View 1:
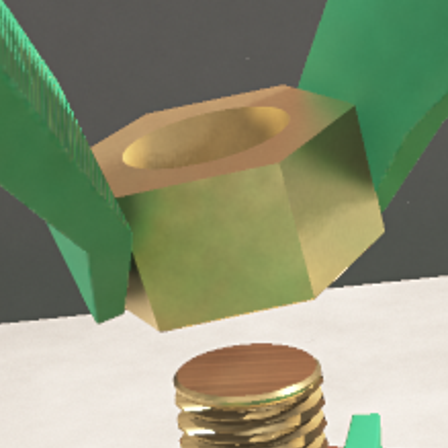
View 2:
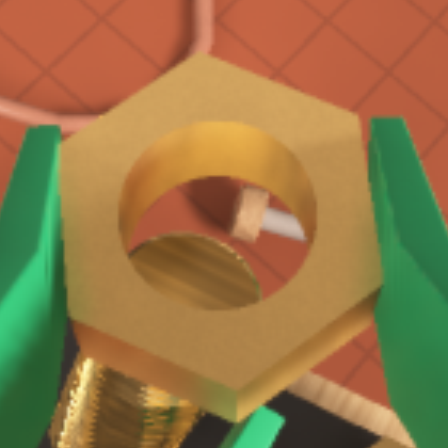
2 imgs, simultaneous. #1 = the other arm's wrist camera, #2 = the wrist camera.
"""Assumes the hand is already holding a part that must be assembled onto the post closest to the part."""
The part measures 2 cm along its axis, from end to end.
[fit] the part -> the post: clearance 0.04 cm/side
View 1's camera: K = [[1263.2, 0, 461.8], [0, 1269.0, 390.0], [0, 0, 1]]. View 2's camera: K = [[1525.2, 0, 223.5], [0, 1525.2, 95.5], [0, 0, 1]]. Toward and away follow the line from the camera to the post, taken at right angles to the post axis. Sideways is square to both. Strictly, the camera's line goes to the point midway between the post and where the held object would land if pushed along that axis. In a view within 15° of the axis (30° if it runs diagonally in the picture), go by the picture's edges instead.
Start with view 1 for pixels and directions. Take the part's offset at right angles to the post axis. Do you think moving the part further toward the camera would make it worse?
No

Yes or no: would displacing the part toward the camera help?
Yes

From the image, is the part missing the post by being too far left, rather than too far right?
No

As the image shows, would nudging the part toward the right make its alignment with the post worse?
Yes

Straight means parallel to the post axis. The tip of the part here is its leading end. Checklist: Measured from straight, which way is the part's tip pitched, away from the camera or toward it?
The tip is pitched 5° away from the camera.

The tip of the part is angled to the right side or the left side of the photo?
It is angled to the right side.

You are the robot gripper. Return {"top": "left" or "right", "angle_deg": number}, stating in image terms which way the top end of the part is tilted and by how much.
{"top": "left", "angle_deg": 10}

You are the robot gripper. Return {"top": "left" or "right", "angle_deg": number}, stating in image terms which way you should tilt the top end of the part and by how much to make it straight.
{"top": "right", "angle_deg": 10}
